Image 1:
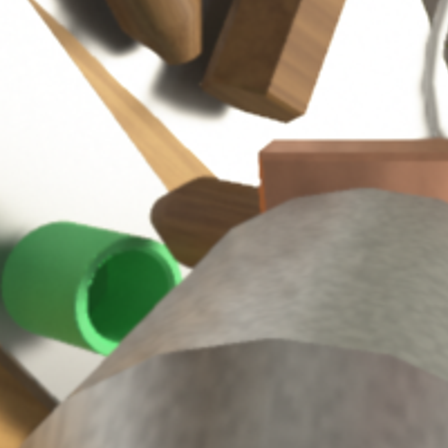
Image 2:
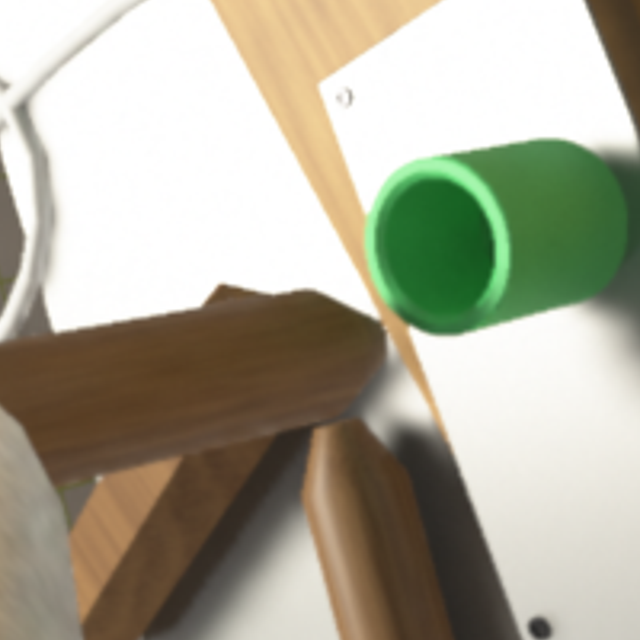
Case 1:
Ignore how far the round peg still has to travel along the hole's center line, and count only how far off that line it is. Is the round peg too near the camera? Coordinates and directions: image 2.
No

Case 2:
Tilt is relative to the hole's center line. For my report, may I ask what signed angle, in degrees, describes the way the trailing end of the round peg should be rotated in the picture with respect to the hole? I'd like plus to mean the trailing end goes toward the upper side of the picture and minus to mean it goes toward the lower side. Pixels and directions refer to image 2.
-1.9°

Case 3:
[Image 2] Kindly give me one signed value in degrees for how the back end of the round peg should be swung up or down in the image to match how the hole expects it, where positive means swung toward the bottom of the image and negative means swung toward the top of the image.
+1.9°

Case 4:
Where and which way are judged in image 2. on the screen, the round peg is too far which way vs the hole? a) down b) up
a
